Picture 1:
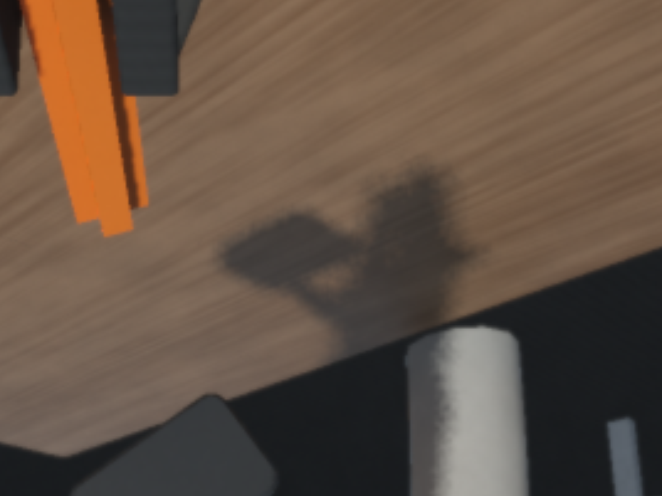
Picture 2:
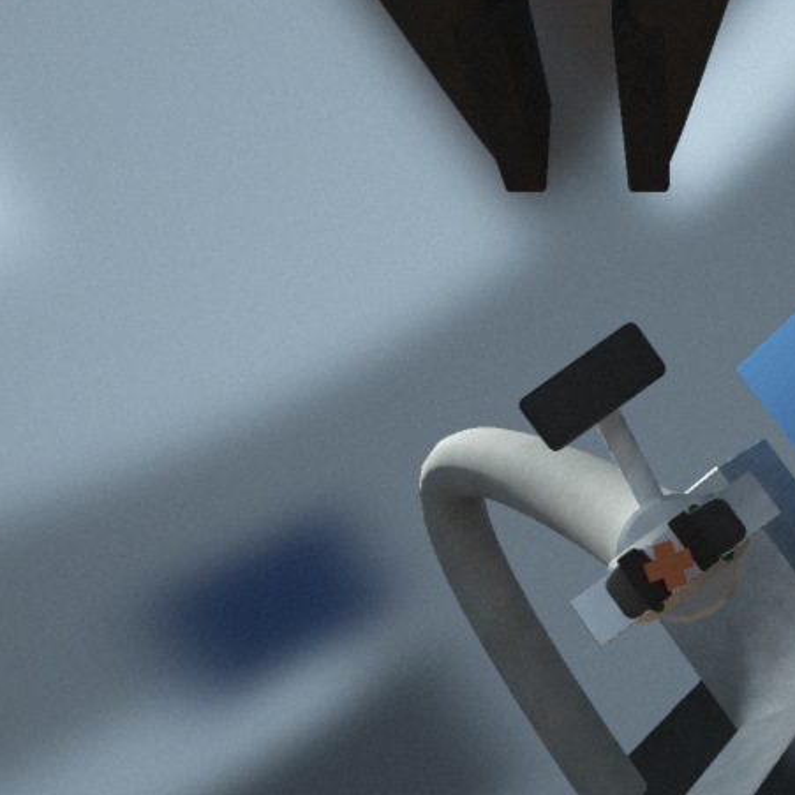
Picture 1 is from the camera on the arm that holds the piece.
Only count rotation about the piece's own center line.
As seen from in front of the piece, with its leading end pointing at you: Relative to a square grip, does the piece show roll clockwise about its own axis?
Yes
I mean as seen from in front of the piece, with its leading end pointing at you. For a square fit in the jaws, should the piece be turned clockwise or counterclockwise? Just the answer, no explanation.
Counterclockwise
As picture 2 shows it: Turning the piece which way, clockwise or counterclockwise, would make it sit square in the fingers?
Counterclockwise
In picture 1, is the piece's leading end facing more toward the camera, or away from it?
Away
